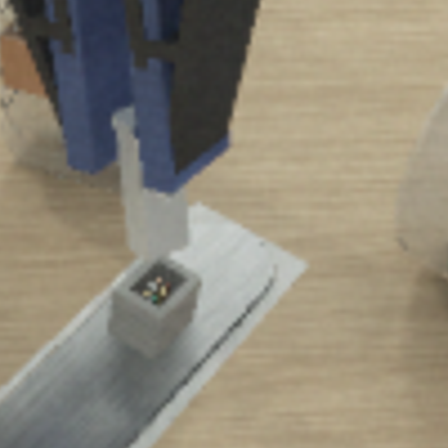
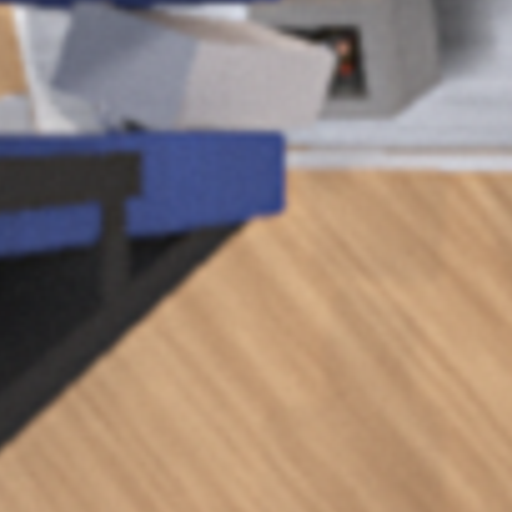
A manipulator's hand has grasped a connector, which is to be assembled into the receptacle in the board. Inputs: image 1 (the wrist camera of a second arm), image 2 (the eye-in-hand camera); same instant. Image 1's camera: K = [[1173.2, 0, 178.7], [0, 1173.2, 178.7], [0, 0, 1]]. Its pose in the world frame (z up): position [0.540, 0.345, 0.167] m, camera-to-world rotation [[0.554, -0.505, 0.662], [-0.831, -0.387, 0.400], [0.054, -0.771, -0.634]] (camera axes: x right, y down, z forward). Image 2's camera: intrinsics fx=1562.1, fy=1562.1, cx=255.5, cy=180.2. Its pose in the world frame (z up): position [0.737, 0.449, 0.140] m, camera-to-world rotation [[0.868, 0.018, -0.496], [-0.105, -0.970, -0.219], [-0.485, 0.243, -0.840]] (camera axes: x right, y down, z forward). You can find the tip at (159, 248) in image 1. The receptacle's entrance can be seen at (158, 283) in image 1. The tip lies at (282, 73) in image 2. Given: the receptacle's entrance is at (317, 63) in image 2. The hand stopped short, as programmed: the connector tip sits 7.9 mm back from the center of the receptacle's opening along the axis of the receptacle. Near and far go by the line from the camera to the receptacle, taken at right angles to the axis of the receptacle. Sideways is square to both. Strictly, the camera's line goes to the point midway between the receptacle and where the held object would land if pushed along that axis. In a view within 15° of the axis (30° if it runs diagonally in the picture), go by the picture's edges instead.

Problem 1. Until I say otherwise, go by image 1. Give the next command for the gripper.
Tilt the connector's rear end 13° right and 12° toward the camera, pivoting on its tip. Turn it 20° counterclockwise, as seen from its rear end. Shift the connector 0.9 mm right and 1.2 mm toward the camera. Then guide it straight in.
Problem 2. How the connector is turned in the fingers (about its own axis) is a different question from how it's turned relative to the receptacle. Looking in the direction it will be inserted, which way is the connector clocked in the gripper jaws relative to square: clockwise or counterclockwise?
Clockwise
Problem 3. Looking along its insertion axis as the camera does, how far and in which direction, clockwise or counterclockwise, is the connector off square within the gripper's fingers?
It's 20° clockwise off square in the fingers.
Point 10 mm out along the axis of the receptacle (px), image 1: (165, 245)
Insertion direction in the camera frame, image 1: [-0.13, 0.73, 0.67]
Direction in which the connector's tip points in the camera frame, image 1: [0.07, 0.87, 0.48]
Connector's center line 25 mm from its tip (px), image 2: (139, 65)
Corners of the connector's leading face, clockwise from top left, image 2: (249, 21), (339, 54), (315, 126), (226, 91)
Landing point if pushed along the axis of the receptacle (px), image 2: (322, 49)
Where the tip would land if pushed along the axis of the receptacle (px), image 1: (154, 277)
